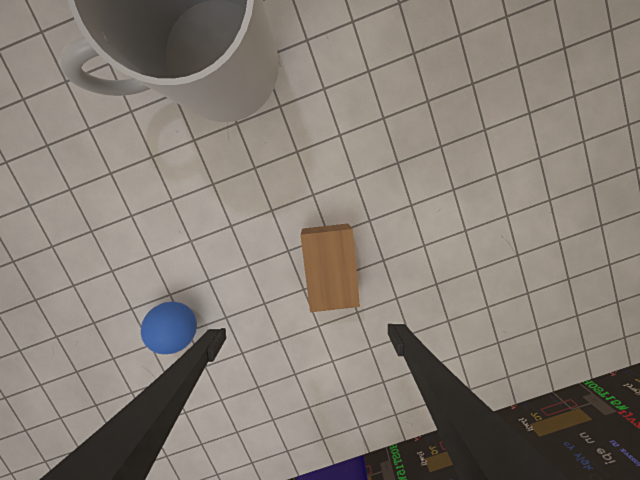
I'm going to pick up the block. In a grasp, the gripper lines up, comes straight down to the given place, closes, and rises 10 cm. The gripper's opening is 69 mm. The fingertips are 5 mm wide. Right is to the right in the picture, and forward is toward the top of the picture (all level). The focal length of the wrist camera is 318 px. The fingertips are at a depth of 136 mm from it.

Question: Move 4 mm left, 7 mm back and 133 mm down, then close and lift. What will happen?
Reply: A finger hits the block on the way in.

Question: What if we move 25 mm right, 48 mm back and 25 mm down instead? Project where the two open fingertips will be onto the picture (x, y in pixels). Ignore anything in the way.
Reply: [291, 393] and [420, 389]

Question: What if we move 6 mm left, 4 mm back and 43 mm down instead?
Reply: [236, 303] and [359, 300]

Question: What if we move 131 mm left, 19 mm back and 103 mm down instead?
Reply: [90, 293] and [182, 291]

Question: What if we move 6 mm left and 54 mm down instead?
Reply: [241, 290] and [357, 287]
